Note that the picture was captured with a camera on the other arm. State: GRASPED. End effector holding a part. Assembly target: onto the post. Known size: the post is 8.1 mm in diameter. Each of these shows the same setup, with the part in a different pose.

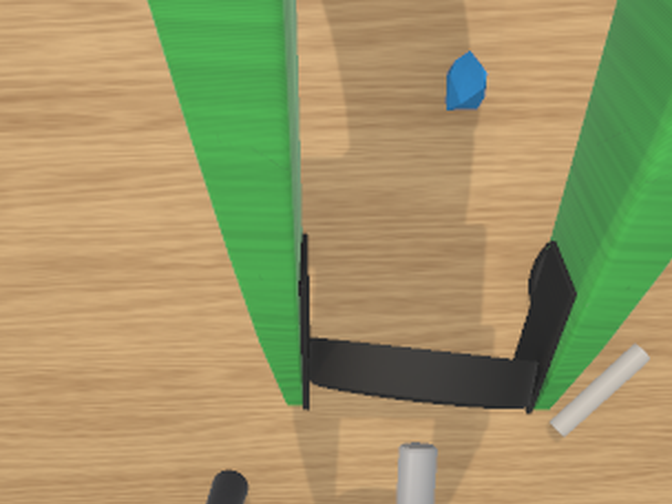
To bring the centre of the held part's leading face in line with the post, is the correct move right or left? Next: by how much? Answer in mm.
right, 1 mm
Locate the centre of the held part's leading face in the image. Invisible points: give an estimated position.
[416, 393]

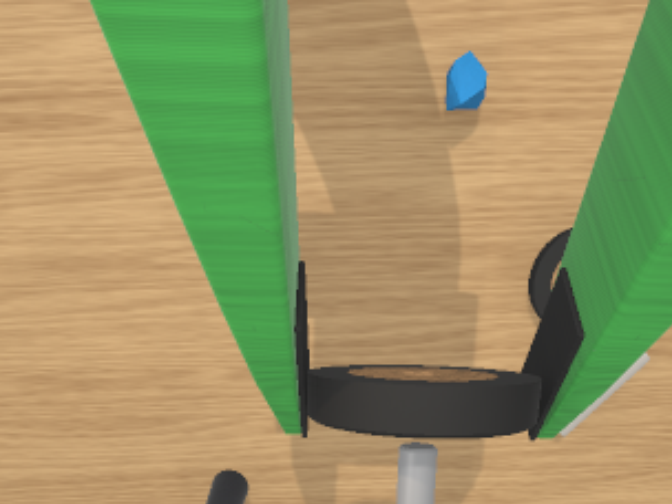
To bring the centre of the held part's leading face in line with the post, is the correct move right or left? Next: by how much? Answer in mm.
0 mm
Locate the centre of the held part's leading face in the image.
[419, 418]

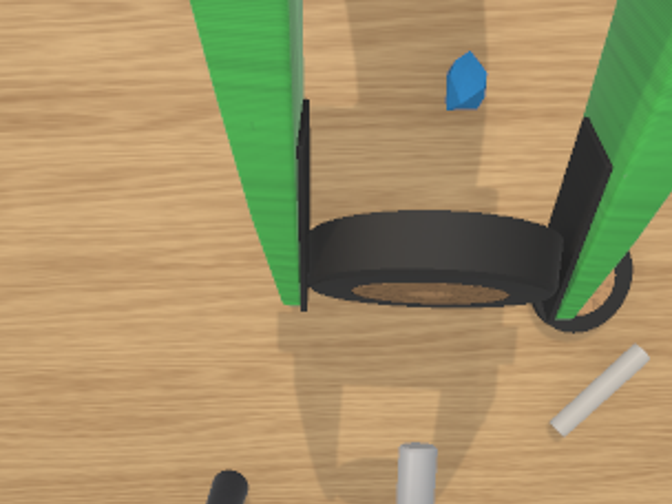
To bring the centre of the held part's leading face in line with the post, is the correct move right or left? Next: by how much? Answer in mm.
0 mm
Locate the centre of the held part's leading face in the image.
[429, 294]

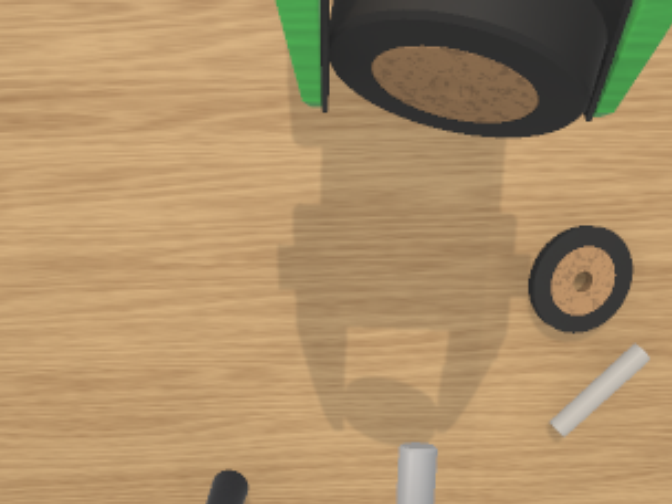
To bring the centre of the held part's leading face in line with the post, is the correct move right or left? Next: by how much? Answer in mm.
left, 3 mm
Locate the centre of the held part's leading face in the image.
[453, 89]

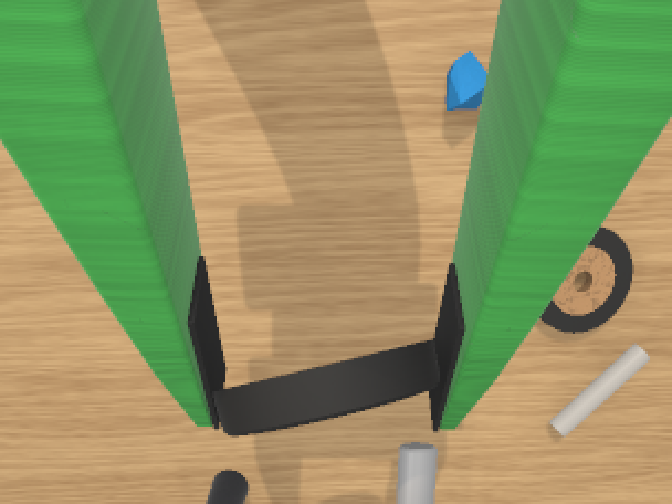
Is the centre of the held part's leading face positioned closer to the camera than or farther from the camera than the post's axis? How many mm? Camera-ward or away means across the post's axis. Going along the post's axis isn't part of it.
farther, 3 mm
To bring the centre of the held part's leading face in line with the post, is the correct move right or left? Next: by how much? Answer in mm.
right, 18 mm
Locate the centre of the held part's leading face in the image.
[332, 408]

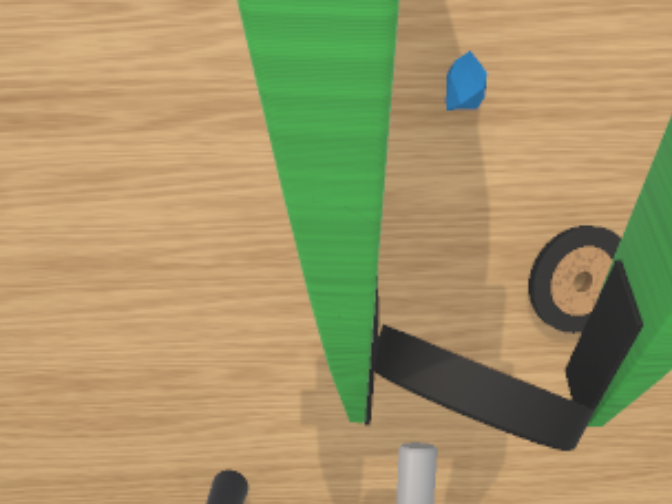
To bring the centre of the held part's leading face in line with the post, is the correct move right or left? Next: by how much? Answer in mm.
left, 10 mm
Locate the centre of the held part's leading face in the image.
[469, 407]

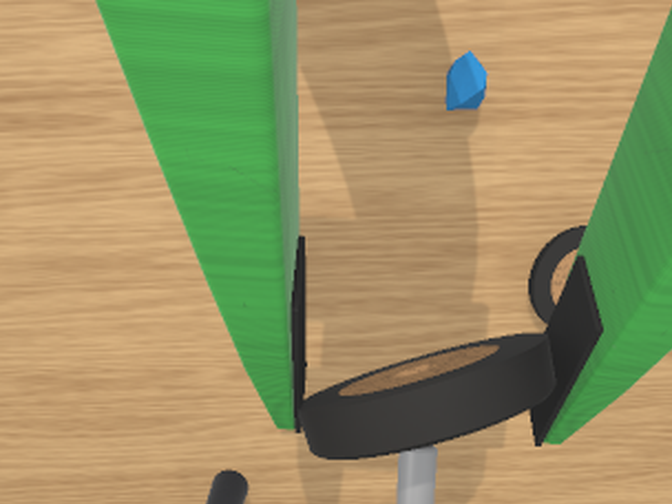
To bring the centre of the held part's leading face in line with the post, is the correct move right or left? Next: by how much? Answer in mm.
left, 2 mm
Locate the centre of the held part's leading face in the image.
[428, 417]

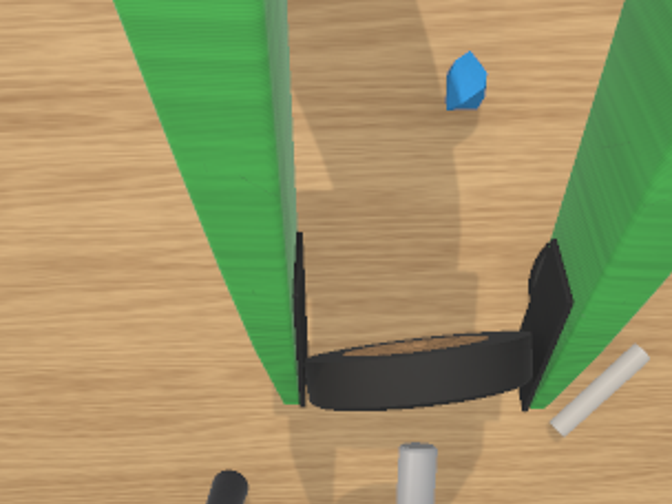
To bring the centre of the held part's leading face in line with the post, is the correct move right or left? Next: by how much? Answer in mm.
right, 1 mm
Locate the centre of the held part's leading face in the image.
[418, 389]
